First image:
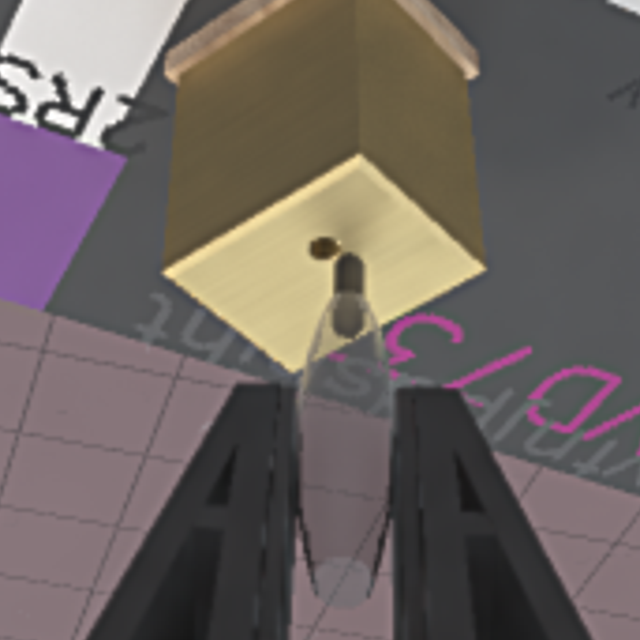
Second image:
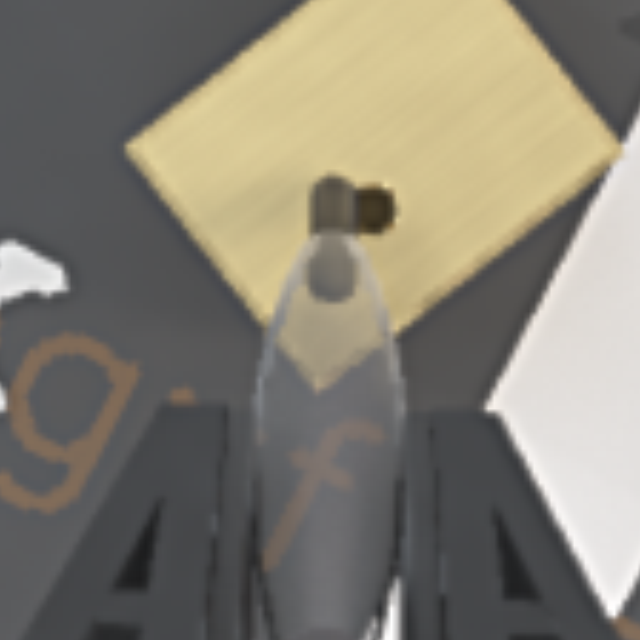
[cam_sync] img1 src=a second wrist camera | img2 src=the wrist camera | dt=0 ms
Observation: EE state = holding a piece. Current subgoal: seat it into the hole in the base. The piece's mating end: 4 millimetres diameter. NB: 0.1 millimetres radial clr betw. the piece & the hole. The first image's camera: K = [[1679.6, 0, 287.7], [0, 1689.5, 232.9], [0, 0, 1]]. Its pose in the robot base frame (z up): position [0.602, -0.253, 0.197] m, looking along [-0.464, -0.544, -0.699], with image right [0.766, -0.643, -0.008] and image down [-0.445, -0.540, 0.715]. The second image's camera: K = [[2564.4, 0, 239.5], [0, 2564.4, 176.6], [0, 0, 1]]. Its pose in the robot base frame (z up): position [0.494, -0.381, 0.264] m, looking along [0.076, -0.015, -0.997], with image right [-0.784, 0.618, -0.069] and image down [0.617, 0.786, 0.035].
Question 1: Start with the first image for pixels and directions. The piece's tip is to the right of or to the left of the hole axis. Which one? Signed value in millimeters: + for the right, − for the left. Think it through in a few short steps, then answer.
Tip at (349, 266), hole at (324, 249)
Gap along the axis ≈ 1.8 mm
Pushed straight in, it lands at (348, 256)
Its miss has a component of 24.5 px to the right
Scale that way ≈ 7.7 px/mm
Offset = 24.5 / 7.7 = 3.2 mm
Answer: 3.2

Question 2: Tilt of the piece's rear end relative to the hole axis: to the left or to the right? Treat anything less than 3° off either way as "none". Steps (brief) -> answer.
Tip at (349, 266)
50 mm back along its center line: (344, 474)
If it were straight, that would be at (356, 603)
The difference has a component of 10.4 px to the left
At about 9.49 px/mm, that's 10.4 / 9.49 = 1.1 mm
Its rear end leans asin(1.1 / 50) = 1° that way, so its tip points to the right
Answer: none

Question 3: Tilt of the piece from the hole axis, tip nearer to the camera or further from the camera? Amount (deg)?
further, 22°
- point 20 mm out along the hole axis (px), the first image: (325, 369)
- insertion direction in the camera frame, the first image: [0.01, -0.71, 0.70]
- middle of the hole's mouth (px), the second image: (371, 210)
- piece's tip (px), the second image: (333, 195)
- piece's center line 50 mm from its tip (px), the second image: (327, 504)
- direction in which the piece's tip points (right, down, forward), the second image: [0.04, -0.40, 0.91]
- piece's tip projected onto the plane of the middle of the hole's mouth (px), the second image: (334, 194)

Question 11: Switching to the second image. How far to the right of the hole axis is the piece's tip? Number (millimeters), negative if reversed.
-3.2

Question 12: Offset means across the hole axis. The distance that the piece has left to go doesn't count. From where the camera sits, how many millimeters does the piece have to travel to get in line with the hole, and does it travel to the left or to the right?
3.2 mm, to the right
